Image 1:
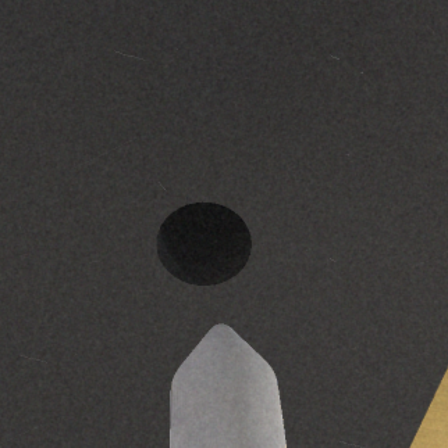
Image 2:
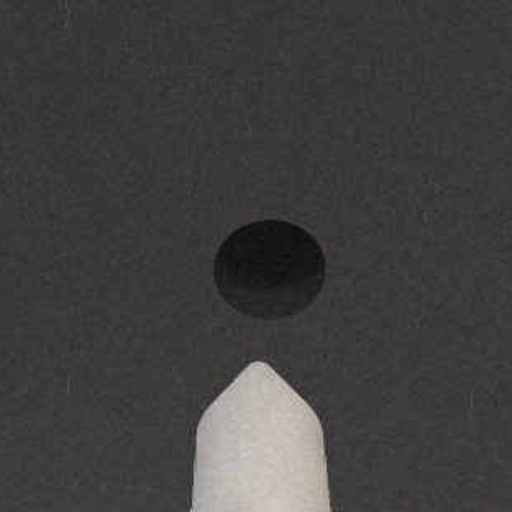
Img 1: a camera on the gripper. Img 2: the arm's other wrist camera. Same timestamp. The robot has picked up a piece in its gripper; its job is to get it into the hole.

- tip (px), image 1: x=221, y=334
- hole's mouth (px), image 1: x=204, y=244
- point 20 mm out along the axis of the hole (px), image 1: x=201, y=323
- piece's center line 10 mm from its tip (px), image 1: x=224, y=384
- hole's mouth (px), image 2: x=269, y=270
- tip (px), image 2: x=258, y=374
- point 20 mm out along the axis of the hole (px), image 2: x=277, y=363
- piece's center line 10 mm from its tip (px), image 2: x=259, y=432
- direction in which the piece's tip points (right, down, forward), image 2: [0.03, -0.29, 0.96]
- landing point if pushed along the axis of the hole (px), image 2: x=251, y=256
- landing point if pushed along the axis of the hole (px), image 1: x=220, y=234
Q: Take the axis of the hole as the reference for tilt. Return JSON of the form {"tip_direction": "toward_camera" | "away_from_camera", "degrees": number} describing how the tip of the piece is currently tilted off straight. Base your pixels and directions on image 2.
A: {"tip_direction": "away_from_camera", "degrees": 1.8}
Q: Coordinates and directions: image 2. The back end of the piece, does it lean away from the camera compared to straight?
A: No
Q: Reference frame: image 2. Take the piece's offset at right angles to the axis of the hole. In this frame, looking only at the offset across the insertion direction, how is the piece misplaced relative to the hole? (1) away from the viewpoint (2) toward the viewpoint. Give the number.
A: 2
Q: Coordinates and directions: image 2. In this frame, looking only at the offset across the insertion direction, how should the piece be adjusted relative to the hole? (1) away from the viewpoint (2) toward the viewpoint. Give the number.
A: 1
